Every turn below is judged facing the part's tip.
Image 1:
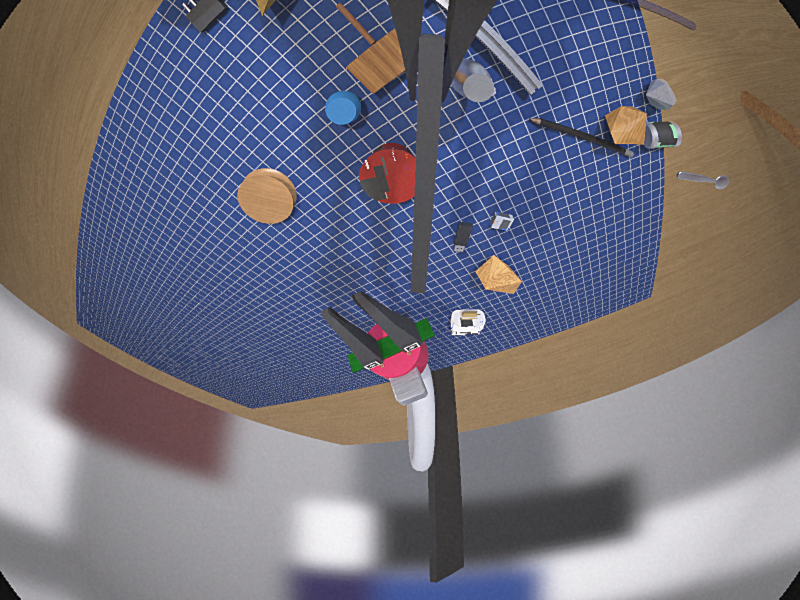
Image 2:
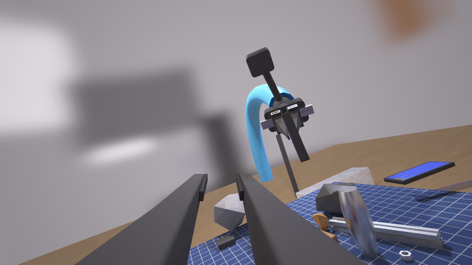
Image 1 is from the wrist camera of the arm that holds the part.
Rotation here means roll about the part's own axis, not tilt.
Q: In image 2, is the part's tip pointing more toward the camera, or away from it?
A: Toward

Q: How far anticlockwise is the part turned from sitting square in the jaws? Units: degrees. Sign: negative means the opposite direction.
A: 4
